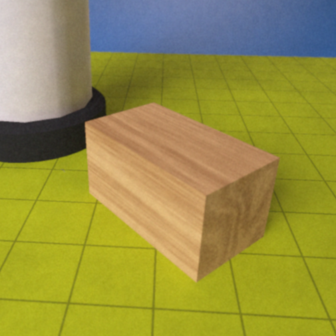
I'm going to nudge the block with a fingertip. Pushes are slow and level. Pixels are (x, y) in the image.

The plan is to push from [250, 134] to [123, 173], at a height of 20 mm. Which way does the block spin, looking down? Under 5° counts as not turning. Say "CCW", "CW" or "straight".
CCW
